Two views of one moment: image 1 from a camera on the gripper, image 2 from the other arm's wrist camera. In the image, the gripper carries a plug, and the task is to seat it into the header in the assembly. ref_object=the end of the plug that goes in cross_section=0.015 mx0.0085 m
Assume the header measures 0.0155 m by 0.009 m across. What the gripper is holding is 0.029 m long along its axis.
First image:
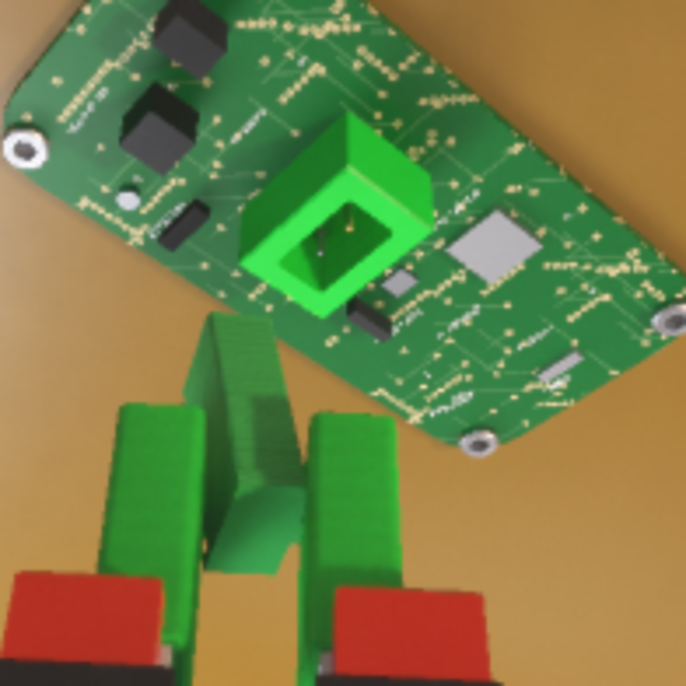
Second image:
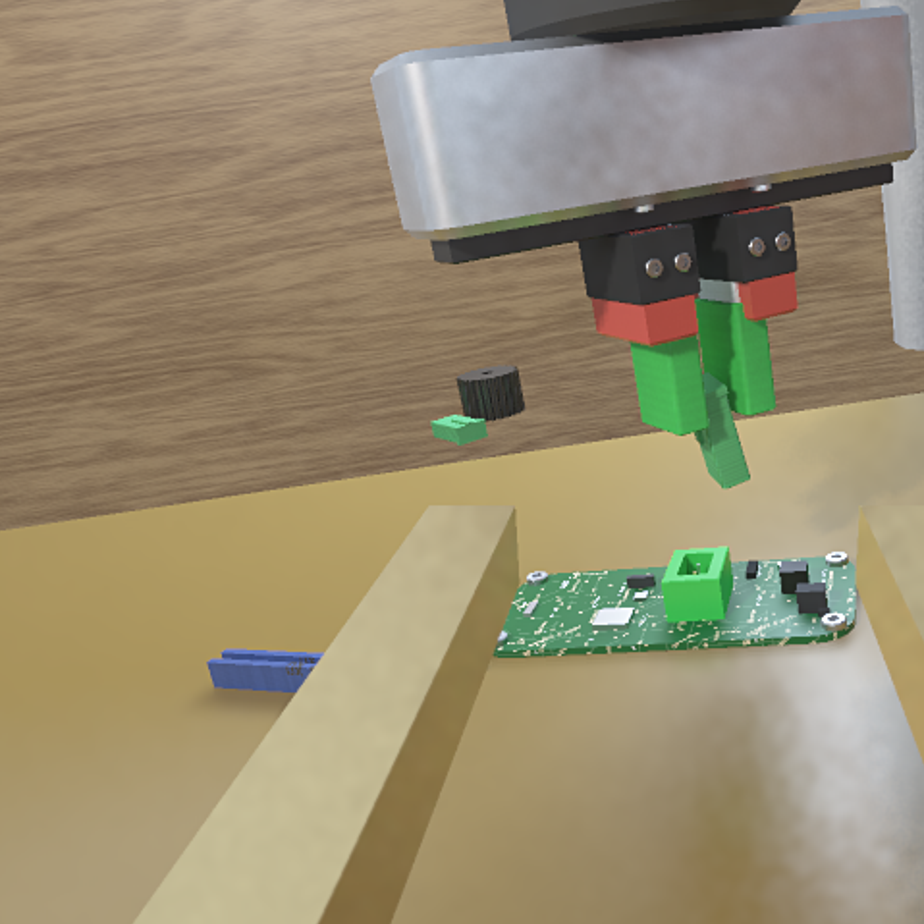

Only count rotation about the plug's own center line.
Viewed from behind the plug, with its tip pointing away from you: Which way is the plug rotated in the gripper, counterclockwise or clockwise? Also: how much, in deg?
14° clockwise
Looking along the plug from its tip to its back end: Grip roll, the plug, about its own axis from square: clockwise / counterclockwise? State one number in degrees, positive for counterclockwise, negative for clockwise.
14
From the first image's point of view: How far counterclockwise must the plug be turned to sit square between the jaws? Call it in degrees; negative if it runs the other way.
14
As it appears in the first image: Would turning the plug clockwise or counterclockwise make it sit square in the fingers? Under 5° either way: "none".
Counterclockwise
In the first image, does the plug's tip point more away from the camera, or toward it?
Away
